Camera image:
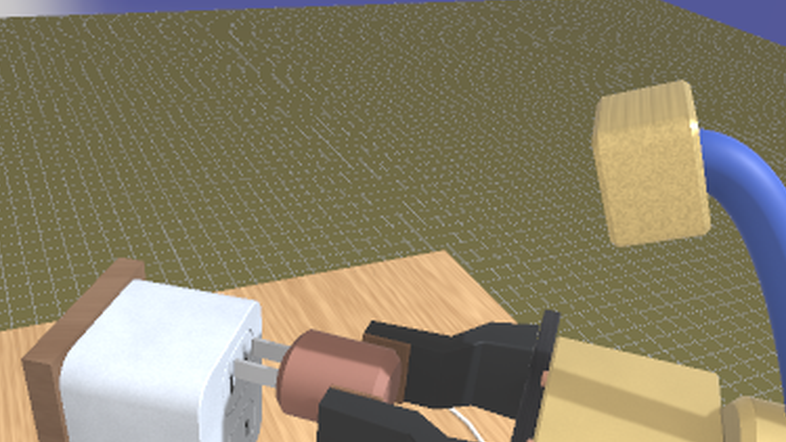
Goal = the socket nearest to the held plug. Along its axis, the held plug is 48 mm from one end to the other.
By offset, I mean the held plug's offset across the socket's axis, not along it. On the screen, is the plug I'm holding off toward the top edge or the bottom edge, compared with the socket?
top
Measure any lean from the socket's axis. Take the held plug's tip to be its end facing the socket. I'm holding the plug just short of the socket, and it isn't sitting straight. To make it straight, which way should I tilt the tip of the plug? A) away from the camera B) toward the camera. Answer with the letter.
B
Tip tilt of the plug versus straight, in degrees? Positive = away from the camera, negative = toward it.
+5°
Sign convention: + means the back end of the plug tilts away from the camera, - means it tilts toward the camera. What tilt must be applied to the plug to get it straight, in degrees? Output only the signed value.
+5
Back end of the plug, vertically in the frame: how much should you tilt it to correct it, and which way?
4°, up
